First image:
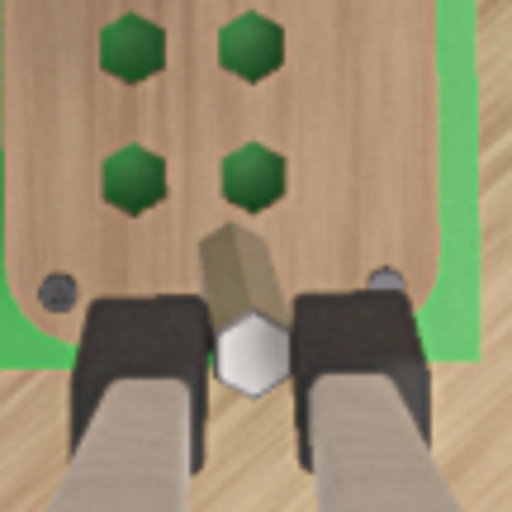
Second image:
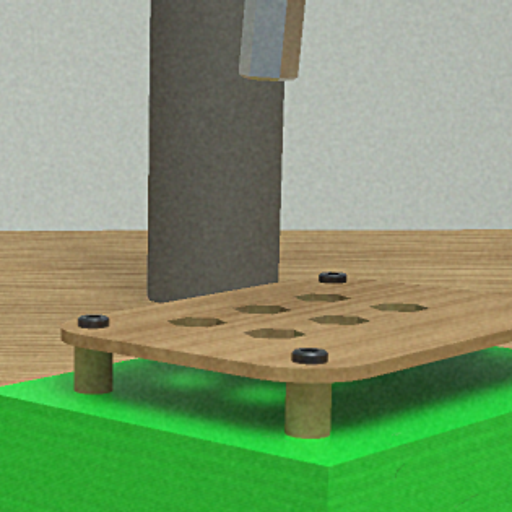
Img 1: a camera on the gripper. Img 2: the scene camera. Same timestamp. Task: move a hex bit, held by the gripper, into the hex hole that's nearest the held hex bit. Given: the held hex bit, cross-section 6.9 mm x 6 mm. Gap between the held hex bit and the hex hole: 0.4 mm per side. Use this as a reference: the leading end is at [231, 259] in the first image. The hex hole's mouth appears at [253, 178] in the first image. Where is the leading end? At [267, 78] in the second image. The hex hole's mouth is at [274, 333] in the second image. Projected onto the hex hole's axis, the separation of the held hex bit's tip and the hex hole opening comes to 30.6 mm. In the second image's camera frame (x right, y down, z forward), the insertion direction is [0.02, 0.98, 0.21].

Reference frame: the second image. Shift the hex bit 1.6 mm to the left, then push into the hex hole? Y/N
No. That move goes the wrong way. Tilt the hex bit's rear end 4° to the left and 3° further from the camera, pivoting on its leading end. Shift the hex bit 1.6 mm to the right. Then slide it straight in.
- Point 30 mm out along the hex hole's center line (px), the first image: [245, 245]
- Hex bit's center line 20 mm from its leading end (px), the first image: [245, 318]
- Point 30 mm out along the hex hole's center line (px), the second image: [281, 83]
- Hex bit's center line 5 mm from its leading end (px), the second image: [271, 35]
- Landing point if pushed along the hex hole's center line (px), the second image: [261, 333]
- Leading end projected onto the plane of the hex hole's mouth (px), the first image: [241, 188]

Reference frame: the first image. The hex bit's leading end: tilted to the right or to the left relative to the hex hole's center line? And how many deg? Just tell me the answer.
5° left

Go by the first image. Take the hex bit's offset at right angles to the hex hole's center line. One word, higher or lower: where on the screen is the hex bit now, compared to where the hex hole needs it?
lower

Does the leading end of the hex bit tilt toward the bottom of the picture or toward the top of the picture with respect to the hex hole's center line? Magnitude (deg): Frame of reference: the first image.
0°

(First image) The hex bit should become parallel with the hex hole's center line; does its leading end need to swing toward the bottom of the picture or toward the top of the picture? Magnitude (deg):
0°
